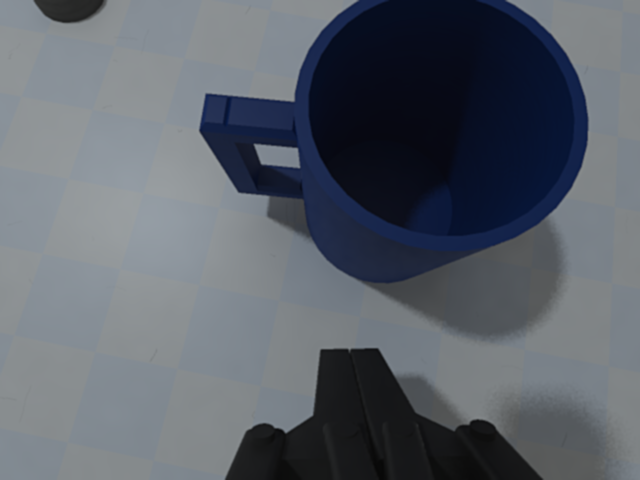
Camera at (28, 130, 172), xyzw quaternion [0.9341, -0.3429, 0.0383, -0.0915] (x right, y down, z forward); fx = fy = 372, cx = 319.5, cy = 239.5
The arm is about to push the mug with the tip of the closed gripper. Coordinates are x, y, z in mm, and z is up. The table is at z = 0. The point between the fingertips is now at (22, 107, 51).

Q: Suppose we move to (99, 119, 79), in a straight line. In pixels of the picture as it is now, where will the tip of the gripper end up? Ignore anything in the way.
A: (543, 171)

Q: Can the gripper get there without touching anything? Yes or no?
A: No
